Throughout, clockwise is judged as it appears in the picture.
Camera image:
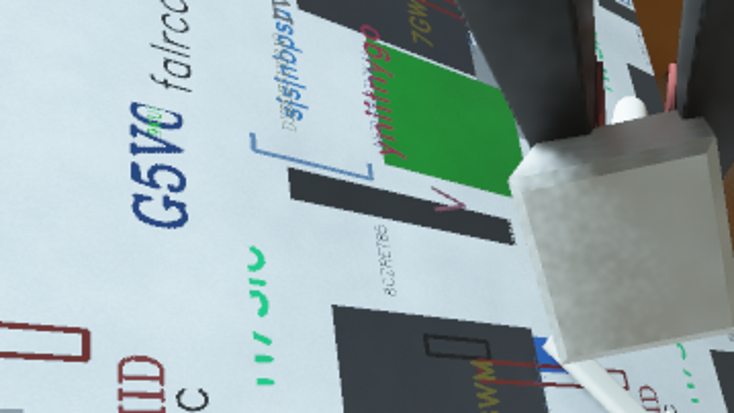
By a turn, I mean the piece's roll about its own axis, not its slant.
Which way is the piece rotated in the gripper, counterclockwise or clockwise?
counterclockwise
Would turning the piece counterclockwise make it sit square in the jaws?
no
